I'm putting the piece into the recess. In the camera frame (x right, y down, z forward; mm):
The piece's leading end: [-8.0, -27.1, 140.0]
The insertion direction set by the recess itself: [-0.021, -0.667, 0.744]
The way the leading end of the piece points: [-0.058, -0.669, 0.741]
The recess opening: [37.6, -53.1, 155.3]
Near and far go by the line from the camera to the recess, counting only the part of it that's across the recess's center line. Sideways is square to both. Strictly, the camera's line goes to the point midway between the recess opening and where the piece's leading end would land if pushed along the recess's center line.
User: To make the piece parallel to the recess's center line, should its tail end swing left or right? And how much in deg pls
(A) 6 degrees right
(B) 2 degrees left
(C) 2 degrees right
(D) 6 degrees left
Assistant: B

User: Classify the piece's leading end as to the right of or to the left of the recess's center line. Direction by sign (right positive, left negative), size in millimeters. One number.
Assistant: -47.0

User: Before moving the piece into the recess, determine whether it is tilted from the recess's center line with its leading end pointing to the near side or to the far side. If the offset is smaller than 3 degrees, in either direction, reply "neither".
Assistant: neither
